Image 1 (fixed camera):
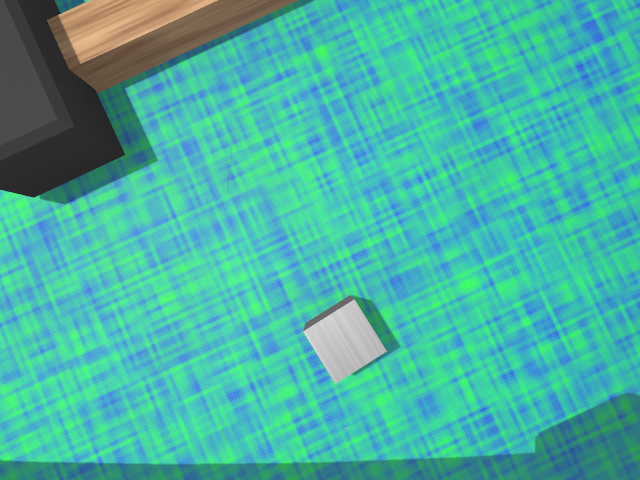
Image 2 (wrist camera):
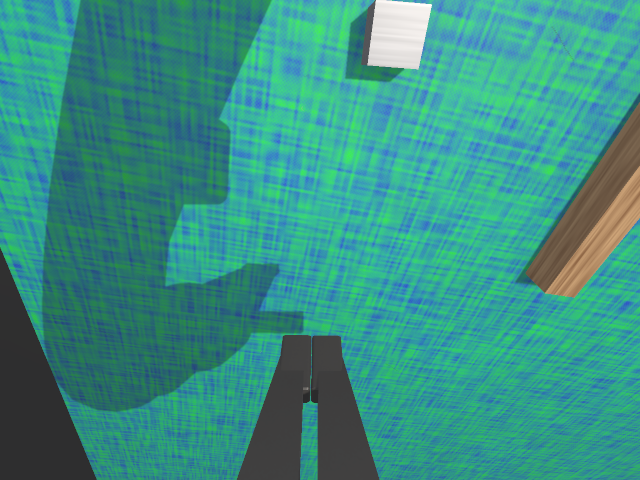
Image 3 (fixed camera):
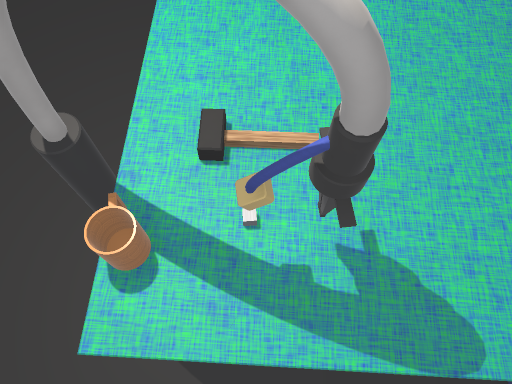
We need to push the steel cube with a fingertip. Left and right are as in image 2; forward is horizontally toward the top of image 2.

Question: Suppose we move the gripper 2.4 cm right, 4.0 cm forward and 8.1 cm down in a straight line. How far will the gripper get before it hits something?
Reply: All the way
